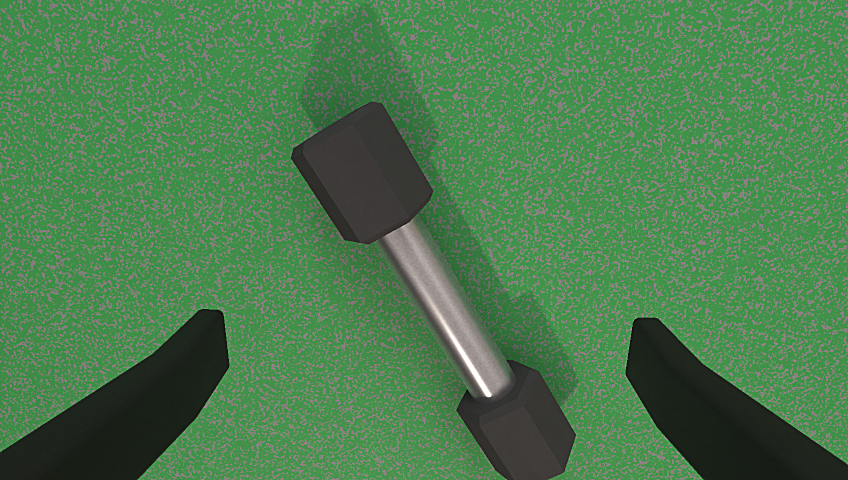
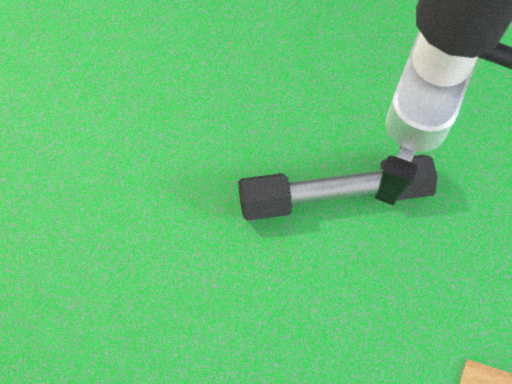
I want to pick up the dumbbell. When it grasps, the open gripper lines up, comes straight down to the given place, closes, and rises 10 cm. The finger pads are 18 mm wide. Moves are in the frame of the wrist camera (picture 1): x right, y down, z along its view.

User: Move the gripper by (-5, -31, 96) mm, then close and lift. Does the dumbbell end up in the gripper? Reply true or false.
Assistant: false

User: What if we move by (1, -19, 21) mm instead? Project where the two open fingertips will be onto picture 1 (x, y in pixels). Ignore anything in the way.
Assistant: (255, 261) and (606, 268)

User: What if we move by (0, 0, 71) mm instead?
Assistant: (292, 307) and (560, 312)

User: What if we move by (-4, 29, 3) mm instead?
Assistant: (213, 451) and (608, 459)

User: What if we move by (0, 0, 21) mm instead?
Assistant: (252, 327) and (602, 334)
